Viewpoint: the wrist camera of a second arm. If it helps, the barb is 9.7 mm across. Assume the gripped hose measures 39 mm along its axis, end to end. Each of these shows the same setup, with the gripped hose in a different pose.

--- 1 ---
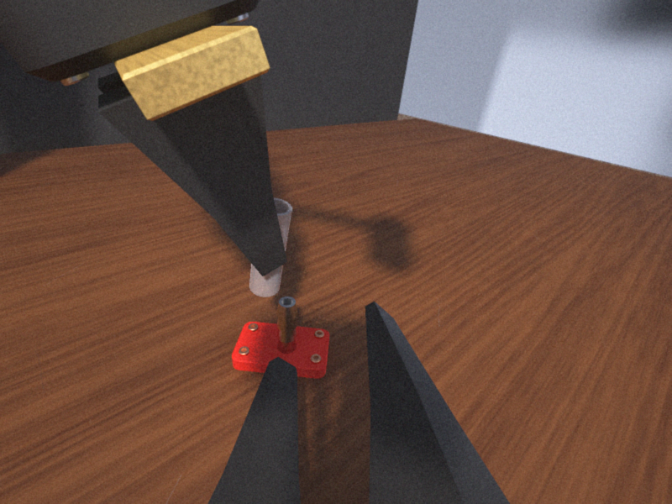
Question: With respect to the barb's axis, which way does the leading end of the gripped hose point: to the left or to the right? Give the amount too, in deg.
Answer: left, 7 degrees
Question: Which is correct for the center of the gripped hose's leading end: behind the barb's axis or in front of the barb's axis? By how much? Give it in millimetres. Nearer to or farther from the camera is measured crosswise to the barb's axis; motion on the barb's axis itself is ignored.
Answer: in front, 3.0 mm
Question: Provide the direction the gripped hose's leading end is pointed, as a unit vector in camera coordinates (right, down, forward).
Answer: [-0.22, 0.79, 0.58]

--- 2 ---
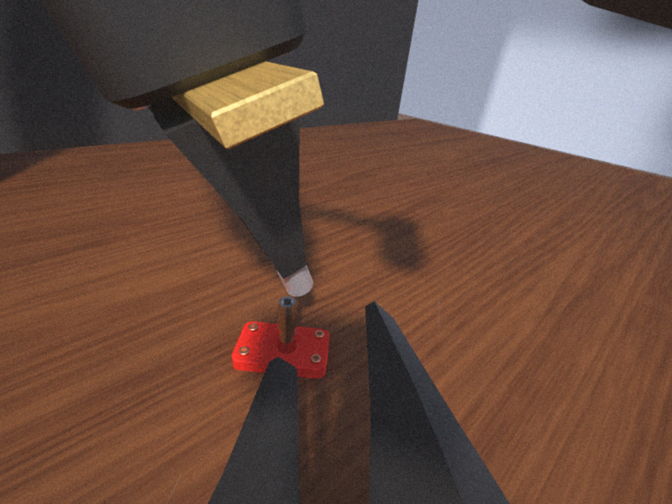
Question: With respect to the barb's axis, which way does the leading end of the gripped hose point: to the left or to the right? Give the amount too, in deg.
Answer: right, 19 degrees
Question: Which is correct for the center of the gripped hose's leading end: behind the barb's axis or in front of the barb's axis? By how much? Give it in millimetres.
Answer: behind, 2.6 mm
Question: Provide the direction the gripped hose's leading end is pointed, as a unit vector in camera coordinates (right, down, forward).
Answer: [0.22, 0.71, 0.67]

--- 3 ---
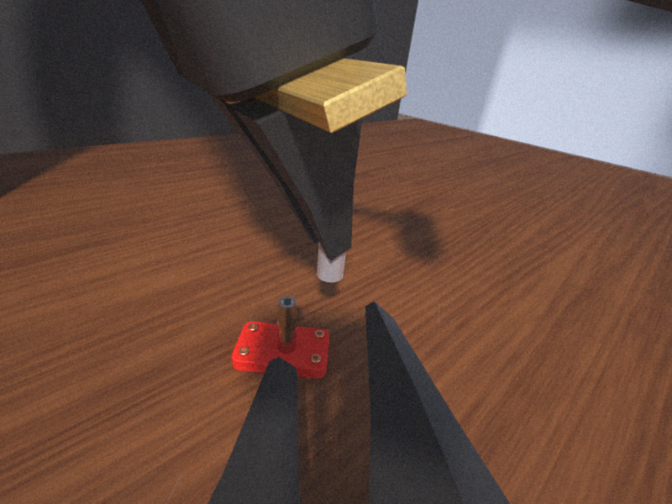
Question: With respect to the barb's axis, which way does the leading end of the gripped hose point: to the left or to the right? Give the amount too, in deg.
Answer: 0 degrees
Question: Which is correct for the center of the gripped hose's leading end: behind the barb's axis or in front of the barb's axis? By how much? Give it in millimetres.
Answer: behind, 11.9 mm
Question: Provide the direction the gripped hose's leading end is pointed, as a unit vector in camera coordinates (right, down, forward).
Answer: [-0.09, 0.84, 0.53]

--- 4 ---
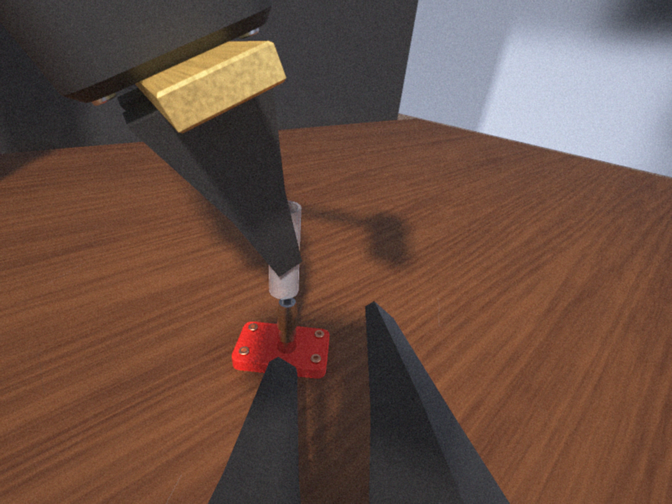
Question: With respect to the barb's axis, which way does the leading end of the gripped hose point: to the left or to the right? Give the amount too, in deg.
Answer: 0 degrees
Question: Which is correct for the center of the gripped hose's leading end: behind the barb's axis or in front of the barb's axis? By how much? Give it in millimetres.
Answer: in front, 2.7 mm
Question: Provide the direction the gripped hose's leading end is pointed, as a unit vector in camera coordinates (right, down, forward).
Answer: [-0.09, 0.84, 0.53]

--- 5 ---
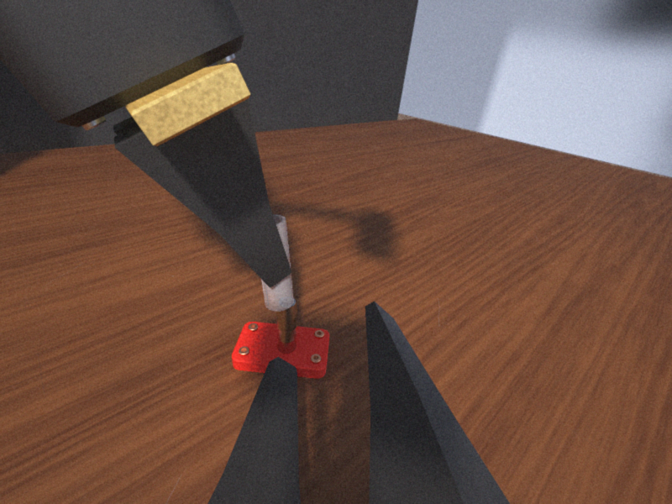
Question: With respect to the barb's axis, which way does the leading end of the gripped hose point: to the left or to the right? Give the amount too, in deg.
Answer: right, 5 degrees
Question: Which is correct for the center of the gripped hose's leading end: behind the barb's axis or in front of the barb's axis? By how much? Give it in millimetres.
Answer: in front, 3.0 mm
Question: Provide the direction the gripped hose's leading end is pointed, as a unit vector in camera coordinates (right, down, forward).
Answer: [0.02, 0.88, 0.47]
